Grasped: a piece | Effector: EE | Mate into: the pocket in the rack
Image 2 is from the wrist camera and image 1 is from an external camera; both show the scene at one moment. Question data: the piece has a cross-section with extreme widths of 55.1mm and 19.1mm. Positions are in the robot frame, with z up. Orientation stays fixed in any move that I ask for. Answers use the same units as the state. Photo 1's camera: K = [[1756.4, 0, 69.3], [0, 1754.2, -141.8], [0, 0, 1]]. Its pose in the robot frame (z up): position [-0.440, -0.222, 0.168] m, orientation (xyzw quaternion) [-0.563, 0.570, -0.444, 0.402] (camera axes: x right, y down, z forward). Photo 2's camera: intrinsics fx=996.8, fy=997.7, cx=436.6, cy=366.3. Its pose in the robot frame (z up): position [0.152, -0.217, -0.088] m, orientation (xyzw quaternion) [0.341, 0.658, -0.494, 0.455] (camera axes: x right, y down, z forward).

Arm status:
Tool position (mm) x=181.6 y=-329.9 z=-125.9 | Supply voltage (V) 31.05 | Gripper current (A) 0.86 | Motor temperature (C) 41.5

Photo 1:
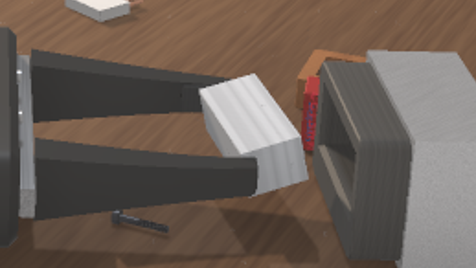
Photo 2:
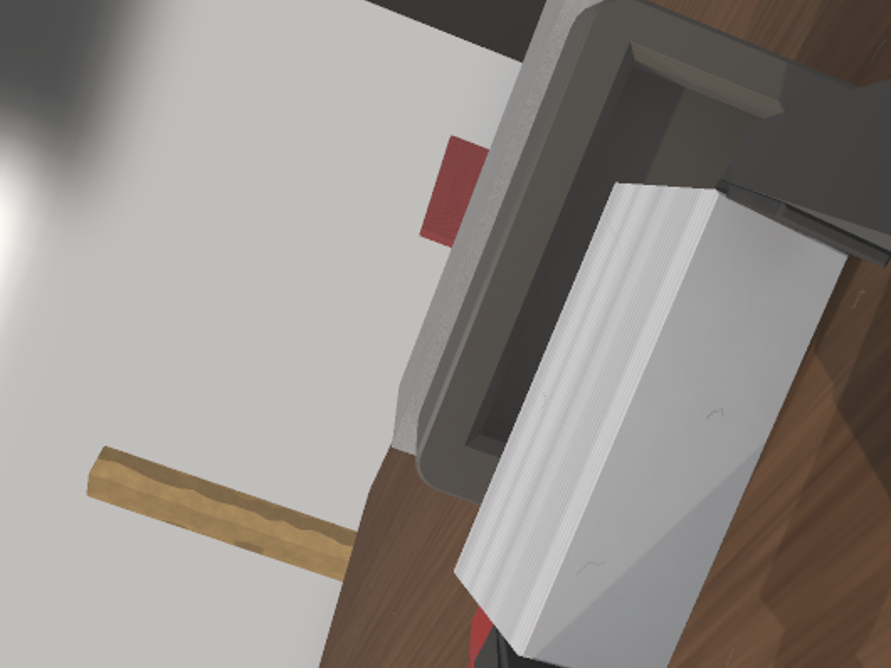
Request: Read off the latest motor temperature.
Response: 41.5 C
